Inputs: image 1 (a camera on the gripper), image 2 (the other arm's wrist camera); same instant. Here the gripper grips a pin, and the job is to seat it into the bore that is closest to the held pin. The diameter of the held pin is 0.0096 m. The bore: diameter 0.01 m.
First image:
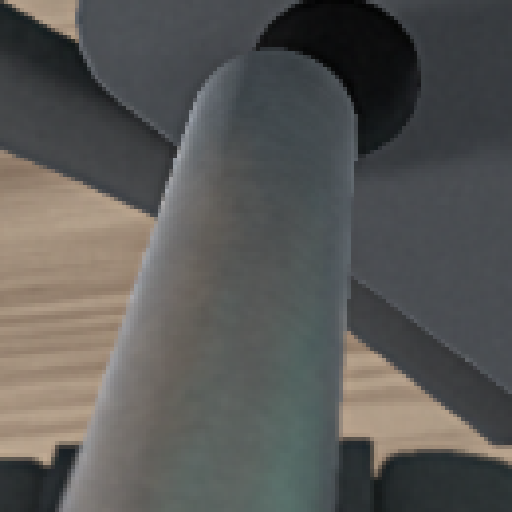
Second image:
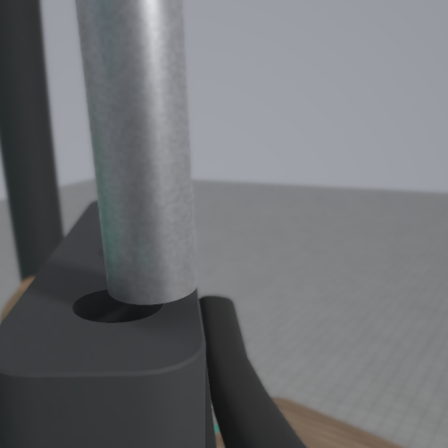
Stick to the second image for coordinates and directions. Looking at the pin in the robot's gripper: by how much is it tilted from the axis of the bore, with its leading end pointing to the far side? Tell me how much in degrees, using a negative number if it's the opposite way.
2
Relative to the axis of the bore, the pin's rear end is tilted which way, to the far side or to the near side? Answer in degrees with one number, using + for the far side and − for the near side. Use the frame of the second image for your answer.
-2
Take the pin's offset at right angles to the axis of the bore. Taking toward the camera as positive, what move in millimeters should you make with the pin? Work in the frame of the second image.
-1.6 mm
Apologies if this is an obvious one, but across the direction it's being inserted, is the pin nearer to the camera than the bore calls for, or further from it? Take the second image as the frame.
nearer
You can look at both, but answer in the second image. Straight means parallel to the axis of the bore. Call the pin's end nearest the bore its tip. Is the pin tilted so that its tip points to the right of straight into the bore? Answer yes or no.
yes
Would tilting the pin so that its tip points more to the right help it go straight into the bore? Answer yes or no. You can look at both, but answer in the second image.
no
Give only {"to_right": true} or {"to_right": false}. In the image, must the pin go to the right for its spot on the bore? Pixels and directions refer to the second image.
{"to_right": false}
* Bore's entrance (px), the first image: (334, 78)
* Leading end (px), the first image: (273, 130)
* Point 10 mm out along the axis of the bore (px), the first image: (331, 135)
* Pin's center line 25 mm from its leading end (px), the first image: (247, 270)
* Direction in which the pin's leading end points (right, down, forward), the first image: [0.03, -0.33, 0.94]
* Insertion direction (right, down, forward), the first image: [0.02, -0.40, 0.92]
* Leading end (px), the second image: (152, 285)
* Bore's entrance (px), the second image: (117, 304)
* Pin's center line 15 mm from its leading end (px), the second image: (141, 144)
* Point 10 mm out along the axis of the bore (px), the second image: (113, 216)
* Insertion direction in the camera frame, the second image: [0.02, 0.96, 0.29]
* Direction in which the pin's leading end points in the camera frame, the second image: [0.07, 0.94, 0.34]
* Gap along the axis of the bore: 0.0026 m
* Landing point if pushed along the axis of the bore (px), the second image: (153, 308)
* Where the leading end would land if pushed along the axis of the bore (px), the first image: (275, 116)
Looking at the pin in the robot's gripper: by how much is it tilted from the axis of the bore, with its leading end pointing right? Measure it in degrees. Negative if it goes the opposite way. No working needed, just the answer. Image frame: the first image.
1
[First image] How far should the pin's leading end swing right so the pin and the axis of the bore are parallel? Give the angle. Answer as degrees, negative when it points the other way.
-1
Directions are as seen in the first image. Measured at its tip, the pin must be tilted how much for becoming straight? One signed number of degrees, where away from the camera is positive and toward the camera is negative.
-4°
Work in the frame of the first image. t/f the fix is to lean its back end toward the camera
false
